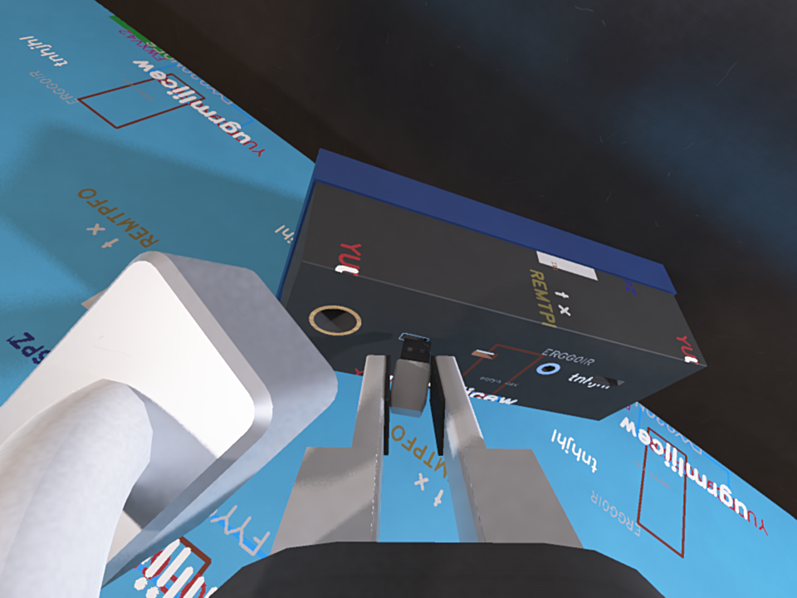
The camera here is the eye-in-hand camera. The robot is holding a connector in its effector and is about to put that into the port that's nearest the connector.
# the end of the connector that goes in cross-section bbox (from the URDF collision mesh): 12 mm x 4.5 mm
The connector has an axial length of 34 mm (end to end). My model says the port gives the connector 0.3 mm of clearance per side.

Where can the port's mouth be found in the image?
[414, 338]
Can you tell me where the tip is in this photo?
[417, 342]
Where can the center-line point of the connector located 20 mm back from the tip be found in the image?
[410, 382]
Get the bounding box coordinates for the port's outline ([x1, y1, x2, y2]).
[399, 333, 428, 344]
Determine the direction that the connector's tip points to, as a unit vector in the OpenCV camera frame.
[0.17, -0.74, 0.66]
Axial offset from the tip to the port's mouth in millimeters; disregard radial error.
8 mm
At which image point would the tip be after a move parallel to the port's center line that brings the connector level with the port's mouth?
[417, 327]
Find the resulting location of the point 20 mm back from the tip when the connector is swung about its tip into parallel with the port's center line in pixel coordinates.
[418, 384]
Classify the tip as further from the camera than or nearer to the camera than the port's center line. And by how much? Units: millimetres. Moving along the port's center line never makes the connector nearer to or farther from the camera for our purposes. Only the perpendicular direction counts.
9 mm nearer
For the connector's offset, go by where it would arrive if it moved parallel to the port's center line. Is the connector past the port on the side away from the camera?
No
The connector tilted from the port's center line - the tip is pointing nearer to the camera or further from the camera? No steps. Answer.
further
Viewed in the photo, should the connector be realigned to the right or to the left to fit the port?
Left
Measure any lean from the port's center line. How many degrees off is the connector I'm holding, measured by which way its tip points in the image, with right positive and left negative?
9.2°
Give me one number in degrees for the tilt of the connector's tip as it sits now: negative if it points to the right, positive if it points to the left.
-9.2°
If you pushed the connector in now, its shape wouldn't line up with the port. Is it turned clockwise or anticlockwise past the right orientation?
It's turned anticlockwise past it.
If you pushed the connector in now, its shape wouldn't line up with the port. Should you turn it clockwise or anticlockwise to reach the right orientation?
Turn it clockwise.
